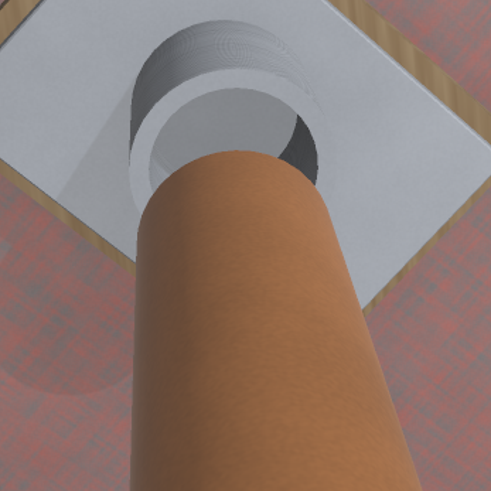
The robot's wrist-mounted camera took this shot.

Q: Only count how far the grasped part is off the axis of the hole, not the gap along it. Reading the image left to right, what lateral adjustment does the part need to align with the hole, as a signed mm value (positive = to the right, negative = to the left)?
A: +2 mm
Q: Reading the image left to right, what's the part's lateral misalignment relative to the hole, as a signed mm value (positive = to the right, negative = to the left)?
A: -2 mm
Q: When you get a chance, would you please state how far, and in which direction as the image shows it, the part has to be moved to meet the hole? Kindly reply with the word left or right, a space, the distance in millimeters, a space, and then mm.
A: right 2 mm
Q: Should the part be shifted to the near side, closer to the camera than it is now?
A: No
